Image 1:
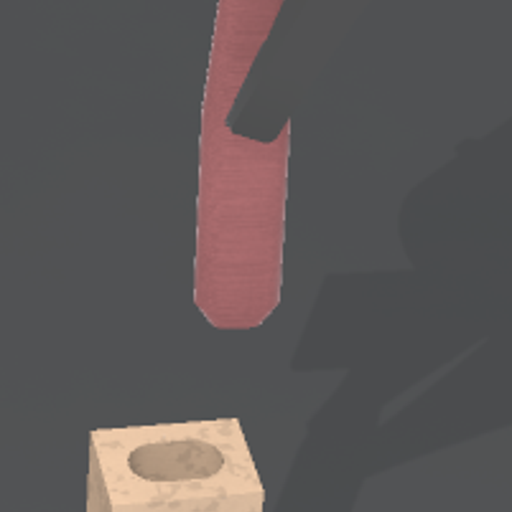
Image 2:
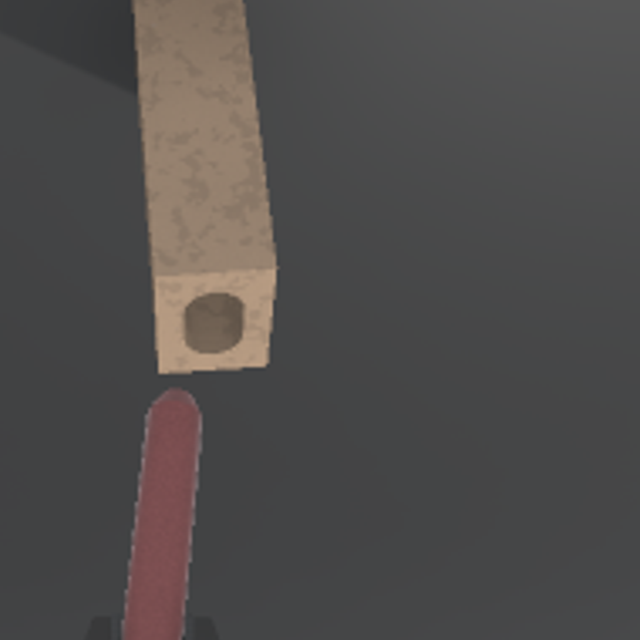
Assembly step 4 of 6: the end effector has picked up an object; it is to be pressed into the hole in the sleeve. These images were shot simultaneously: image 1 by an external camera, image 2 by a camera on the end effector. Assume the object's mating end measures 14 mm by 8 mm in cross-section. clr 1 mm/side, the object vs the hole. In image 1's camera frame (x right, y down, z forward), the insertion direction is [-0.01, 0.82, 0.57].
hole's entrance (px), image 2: x=213, y=324
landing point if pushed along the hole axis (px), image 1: x=226, y=426
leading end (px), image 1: x=235, y=321
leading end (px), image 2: x=176, y=405
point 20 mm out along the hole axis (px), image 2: x=224, y=427
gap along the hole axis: 22.1 mm

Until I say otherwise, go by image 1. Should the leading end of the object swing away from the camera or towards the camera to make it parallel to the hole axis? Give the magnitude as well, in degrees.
9° away

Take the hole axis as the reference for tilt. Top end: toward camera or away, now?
away

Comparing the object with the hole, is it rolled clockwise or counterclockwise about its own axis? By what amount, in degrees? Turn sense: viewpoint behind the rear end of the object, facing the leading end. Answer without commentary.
2° clockwise

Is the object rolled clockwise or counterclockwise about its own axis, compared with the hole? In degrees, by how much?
2° clockwise

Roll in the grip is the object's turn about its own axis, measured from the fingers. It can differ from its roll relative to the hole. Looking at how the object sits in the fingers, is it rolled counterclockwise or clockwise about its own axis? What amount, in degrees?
0°
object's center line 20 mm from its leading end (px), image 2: x=164, y=523
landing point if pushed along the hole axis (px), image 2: x=167, y=286
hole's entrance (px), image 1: x=175, y=460

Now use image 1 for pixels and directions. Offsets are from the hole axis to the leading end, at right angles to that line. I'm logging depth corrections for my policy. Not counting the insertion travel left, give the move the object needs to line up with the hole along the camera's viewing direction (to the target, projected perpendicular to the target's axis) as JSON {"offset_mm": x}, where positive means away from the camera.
{"offset_mm": -10.0}

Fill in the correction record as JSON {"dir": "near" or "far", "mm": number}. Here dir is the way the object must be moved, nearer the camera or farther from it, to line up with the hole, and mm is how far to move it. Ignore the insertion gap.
{"dir": "near", "mm": 10.0}
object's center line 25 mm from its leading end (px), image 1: x=242, y=181

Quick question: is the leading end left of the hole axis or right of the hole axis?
right
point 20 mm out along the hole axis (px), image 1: x=182, y=364
